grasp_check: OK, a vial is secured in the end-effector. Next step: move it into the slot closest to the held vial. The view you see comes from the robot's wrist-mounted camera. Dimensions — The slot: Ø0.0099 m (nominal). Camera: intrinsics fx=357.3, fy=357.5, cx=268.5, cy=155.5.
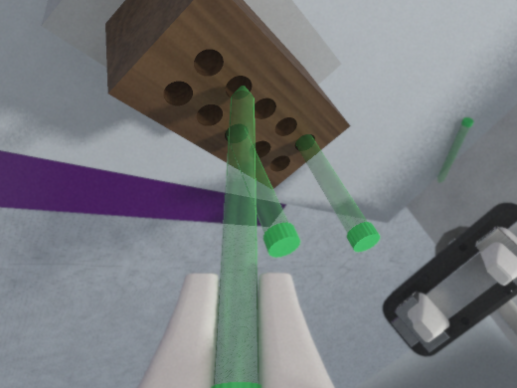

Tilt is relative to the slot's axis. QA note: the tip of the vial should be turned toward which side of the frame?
Left
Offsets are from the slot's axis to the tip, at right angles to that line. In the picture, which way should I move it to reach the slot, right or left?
left
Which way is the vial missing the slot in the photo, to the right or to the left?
It's missing it to the right.
